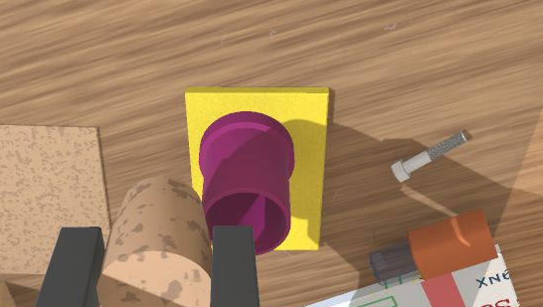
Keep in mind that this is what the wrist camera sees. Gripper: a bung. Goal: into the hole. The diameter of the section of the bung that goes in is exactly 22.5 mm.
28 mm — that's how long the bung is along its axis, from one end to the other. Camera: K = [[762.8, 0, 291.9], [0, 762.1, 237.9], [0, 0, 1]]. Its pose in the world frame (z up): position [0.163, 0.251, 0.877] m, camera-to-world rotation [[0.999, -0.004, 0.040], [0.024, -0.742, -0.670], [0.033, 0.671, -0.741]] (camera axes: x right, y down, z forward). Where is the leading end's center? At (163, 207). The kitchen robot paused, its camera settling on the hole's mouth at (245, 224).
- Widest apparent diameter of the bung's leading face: 79 px
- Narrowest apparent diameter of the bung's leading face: 59 px
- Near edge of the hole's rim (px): (249, 192)
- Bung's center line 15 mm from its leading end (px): (159, 251)
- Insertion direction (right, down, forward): [-0.03, -0.67, 0.74]
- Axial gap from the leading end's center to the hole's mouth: 23 mm
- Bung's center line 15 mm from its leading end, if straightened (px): (156, 251)
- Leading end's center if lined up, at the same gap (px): (244, 283)
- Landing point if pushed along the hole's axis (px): (171, 150)

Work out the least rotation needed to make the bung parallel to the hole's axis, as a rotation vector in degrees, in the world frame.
[0, -2, 0]

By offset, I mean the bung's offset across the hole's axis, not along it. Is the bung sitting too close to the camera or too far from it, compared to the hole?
Too close

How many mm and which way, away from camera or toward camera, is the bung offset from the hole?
23 mm toward the camera.

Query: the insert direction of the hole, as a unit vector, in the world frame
[0.00, 0.00, -1.00]

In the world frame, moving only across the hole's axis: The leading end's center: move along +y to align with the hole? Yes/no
No

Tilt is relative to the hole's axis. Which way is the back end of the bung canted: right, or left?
It's canted right.

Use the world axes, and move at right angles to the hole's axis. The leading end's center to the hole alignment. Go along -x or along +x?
+x
